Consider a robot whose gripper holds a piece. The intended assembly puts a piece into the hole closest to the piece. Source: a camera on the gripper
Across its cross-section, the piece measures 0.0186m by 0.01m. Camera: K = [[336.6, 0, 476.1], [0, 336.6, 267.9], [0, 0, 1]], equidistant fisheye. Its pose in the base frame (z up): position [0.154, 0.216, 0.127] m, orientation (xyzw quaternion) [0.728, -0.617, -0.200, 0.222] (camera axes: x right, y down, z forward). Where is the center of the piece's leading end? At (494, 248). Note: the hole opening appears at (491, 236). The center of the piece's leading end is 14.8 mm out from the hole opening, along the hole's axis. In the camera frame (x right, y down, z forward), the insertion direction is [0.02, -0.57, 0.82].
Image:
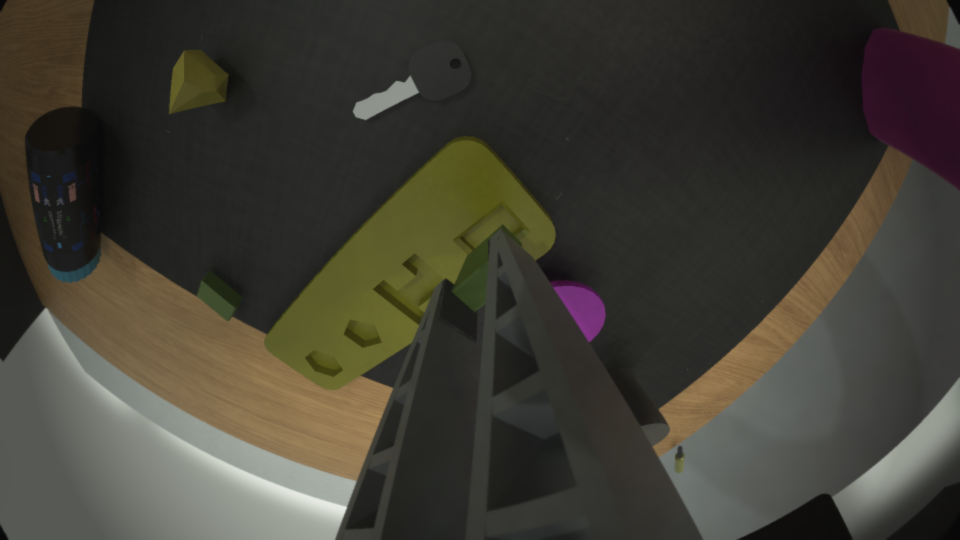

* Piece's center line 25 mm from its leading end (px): (484, 282)
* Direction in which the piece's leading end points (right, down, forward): [0.16, -0.45, 0.88]
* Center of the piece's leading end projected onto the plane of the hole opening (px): (493, 229)
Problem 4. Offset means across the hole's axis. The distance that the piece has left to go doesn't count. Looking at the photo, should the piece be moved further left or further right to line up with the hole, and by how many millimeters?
Further left, 0.8 mm
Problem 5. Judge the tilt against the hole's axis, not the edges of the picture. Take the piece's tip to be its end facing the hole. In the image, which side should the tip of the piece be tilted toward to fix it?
Left
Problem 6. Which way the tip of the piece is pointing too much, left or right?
It points too much to the right.
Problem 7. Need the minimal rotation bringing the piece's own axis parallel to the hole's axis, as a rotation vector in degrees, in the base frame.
[9, -6, 0]
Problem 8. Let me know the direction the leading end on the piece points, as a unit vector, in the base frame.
[-0.11, -0.16, -0.98]
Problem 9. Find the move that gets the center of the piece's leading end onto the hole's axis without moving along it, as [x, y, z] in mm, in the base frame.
[-3.0, 0.1, 0.0]
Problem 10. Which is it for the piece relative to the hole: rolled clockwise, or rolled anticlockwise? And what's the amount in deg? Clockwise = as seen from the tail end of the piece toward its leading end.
Anticlockwise, 5 degrees
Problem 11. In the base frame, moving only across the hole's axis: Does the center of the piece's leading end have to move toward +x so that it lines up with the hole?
No
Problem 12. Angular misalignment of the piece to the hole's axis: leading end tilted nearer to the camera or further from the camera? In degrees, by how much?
Further, 8 degrees
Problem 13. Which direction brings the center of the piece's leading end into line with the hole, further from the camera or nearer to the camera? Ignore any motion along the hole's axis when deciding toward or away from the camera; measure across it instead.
Further
